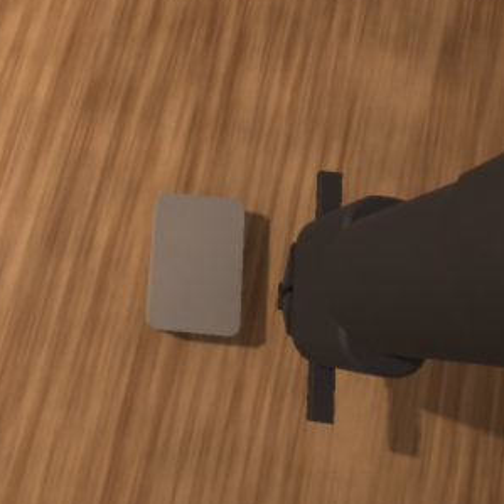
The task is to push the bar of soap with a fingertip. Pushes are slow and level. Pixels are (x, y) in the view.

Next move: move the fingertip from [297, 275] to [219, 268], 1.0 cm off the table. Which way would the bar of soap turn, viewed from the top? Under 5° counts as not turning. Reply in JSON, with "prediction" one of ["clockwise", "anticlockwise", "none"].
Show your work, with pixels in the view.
In the view, it goes mostly left.
The center of mass is at [194, 264].
The push's line passes through the center of mass.
Pushing left, through the center of mass, slides it with almost no turn.
Answer: {"prediction": "none"}
